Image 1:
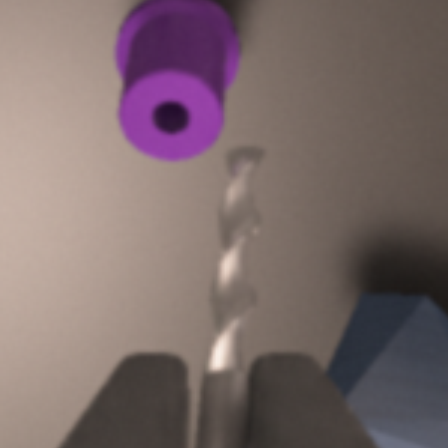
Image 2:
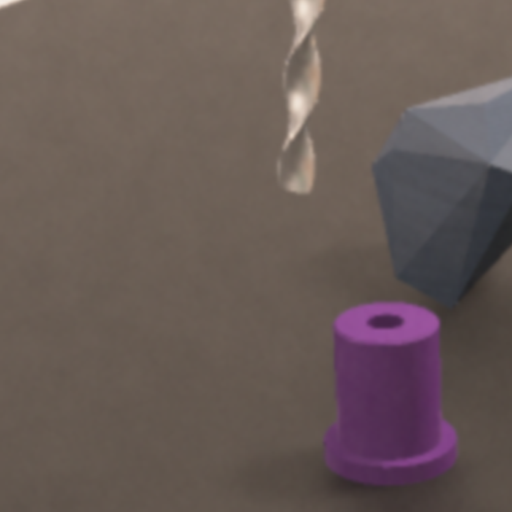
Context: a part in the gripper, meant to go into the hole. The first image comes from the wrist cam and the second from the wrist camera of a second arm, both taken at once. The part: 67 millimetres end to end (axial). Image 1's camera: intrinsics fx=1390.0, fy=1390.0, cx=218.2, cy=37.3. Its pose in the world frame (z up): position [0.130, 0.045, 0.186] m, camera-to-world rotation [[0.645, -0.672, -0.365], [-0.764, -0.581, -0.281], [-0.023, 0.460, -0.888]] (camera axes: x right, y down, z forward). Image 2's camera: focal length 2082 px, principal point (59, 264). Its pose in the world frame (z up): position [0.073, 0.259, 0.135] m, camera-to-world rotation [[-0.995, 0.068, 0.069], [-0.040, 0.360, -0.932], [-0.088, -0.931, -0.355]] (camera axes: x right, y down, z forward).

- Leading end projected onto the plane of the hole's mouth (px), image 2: (301, 316)
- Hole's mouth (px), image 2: (385, 321)
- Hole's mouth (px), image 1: (170, 117)
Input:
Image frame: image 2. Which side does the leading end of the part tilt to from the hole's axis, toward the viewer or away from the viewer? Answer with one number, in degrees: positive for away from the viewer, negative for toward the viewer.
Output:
-3
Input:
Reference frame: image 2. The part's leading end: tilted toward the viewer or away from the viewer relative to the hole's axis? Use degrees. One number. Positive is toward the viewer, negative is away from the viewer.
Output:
3
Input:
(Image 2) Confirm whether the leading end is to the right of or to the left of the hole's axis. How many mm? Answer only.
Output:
Left, 11.7 mm
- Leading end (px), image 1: (245, 153)
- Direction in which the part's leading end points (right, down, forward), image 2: [-0.03, 0.95, 0.32]
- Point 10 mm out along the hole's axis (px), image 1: (166, 156)
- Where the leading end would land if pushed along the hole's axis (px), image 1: (246, 78)
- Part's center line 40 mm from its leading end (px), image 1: (225, 404)
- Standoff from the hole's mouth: 19.2 mm
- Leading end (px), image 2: (294, 188)
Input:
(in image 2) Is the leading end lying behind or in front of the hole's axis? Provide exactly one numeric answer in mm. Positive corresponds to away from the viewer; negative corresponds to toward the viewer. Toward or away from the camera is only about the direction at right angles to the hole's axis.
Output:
3.0
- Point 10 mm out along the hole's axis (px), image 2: (383, 254)
